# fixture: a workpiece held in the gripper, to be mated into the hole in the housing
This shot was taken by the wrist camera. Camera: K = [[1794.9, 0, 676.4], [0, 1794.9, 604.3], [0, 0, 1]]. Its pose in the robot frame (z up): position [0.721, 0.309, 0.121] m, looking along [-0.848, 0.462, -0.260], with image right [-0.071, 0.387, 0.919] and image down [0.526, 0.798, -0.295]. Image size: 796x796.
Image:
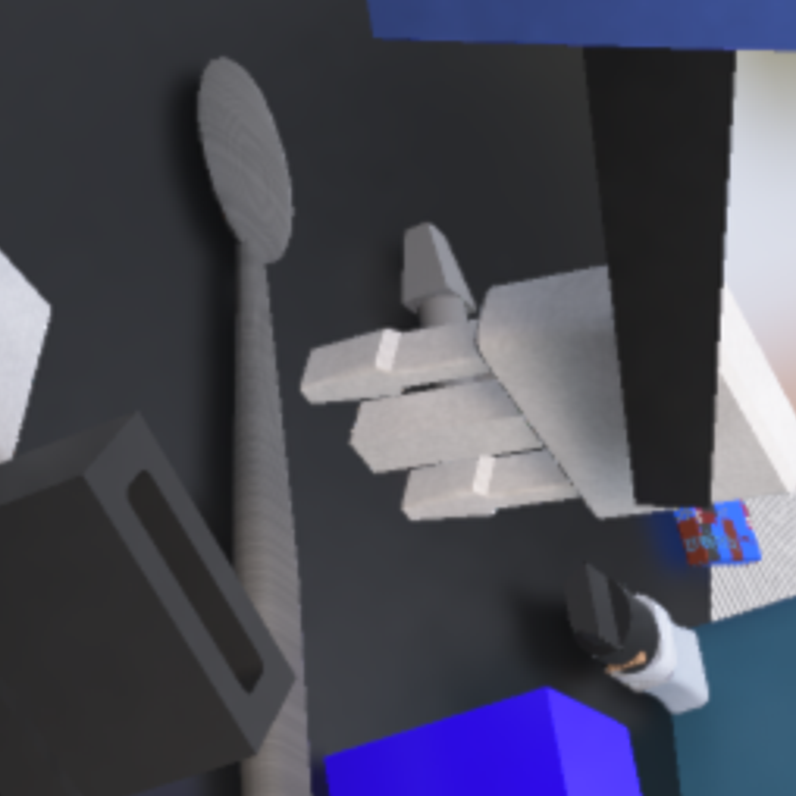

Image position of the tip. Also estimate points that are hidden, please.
(364, 438)
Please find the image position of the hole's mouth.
(197, 583)
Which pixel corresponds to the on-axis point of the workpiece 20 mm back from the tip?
(529, 411)
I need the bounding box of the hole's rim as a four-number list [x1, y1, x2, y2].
[122, 464, 266, 698]
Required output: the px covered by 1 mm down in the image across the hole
9.0
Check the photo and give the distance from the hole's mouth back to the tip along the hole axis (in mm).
25.3 mm
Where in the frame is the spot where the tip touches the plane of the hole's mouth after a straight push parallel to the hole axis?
(165, 510)
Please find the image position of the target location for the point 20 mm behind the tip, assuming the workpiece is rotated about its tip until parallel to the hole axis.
(532, 376)
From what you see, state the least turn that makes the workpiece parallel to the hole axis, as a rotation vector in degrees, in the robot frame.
[6, -12, 0]
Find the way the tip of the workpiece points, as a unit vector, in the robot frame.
[-0.21, -0.10, -0.97]
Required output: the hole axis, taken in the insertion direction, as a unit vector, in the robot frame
[0.00, 0.00, -1.00]
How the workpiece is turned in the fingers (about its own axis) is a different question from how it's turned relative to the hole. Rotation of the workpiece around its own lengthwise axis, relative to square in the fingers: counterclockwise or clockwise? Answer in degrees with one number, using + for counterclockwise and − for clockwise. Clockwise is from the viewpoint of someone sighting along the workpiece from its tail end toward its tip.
-0.3
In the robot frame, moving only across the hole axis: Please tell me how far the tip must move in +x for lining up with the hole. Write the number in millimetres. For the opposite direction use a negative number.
2.4
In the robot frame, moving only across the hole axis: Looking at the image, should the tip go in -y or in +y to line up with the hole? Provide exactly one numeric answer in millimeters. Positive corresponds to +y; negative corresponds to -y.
8.5
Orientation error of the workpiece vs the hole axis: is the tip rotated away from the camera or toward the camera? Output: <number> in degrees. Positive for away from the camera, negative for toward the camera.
9.3
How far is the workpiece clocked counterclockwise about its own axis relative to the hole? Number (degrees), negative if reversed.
24.8
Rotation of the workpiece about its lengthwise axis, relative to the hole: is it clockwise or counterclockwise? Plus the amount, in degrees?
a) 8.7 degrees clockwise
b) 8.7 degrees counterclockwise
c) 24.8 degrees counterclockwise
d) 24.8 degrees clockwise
c
